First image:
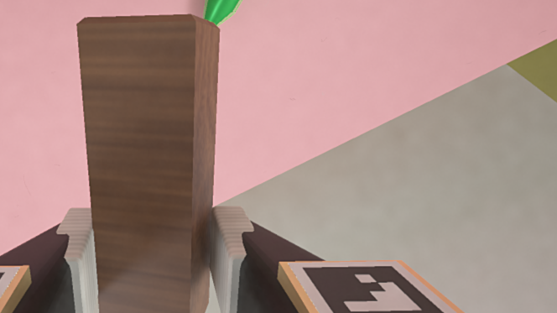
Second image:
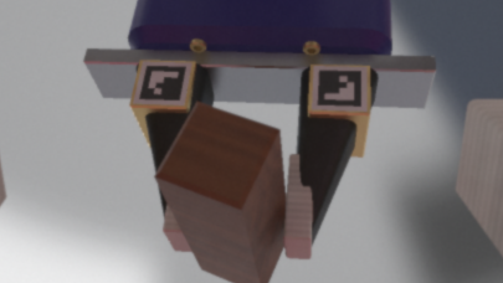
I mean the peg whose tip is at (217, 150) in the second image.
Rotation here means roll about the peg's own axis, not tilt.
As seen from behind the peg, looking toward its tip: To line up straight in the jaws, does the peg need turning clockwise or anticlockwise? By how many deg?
Clockwise, 19 degrees

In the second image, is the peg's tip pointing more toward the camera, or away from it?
Toward

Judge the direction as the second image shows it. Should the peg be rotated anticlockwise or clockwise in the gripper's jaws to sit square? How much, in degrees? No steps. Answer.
Anticlockwise, 19 degrees
